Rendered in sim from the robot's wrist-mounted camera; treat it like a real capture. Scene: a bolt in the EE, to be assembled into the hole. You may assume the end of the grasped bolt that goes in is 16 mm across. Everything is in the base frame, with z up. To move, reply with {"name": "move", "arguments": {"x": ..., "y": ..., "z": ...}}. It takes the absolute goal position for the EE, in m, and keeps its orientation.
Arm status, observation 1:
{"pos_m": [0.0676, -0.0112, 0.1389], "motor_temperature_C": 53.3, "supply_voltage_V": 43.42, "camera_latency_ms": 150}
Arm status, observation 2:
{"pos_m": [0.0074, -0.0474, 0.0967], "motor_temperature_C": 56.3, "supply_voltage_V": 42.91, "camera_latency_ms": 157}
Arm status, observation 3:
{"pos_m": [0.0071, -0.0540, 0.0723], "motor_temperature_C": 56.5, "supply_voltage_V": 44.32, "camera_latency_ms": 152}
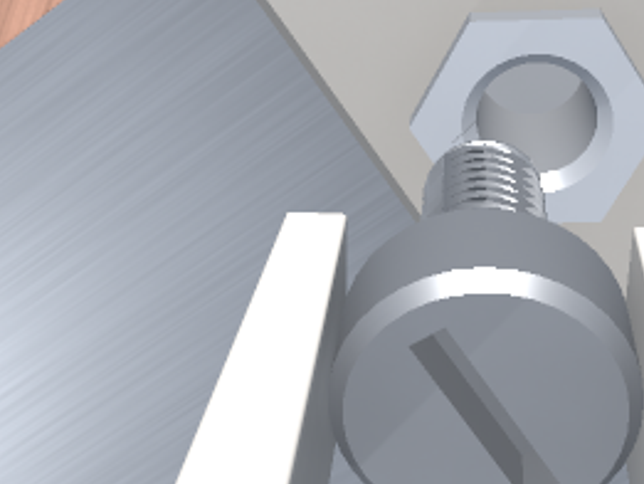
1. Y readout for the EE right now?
-0.0540

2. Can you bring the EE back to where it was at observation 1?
{"name": "move", "arguments": {"x": 0.0676, "y": -0.0112, "z": 0.1389}}

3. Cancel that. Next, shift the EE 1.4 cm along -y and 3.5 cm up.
{"name": "move", "arguments": {"x": 0.0071, "y": -0.0680, "z": 0.1073}}
